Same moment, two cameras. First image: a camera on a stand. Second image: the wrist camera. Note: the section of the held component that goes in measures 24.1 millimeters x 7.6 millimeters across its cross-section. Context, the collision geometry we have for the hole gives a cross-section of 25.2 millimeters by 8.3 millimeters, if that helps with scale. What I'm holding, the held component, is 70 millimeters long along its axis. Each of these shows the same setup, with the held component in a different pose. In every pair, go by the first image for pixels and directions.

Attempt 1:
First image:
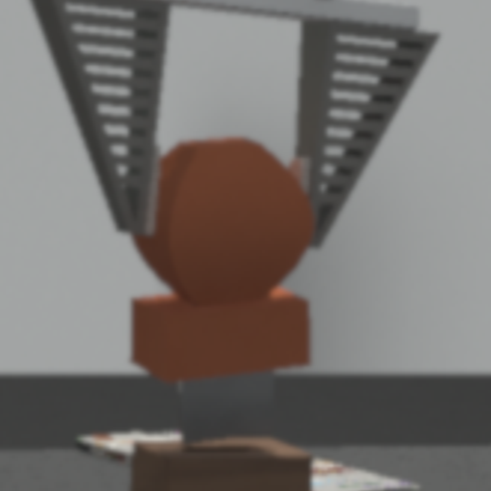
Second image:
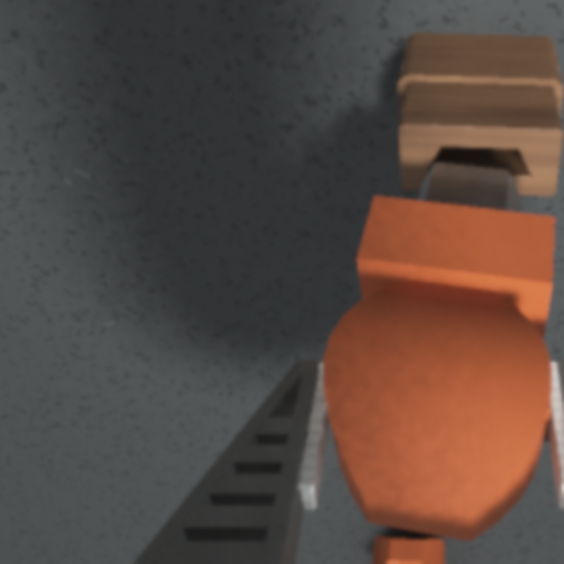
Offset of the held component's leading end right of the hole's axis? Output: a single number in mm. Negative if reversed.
-0.7
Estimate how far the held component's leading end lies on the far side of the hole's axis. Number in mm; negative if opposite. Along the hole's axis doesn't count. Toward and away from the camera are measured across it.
-2.3
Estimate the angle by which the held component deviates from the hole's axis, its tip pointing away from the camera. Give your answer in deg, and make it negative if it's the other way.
+7
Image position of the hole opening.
[222, 447]
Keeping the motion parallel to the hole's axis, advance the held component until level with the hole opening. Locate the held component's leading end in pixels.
[219, 449]

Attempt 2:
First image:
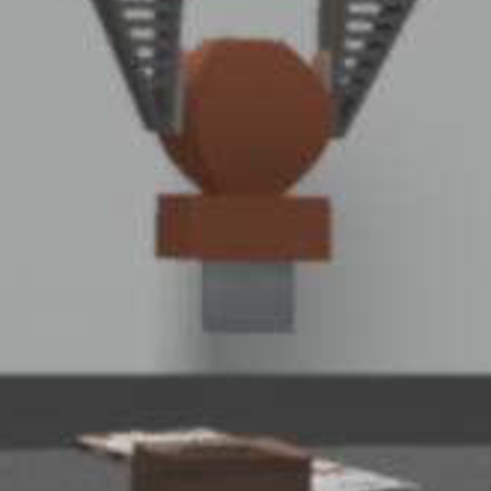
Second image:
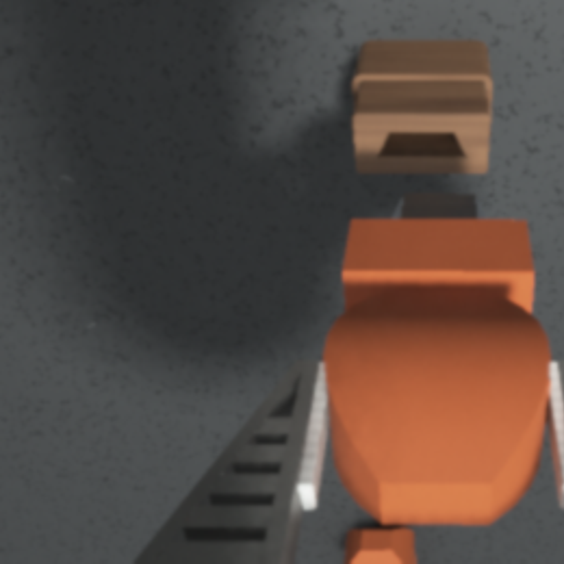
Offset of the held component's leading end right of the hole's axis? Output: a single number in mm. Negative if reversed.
+3.3
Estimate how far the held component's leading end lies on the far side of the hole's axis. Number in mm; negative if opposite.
+4.5
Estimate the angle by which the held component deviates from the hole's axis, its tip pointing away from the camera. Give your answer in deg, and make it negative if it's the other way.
-4
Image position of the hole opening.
[222, 447]
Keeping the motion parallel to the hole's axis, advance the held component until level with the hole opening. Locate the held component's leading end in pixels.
[237, 445]
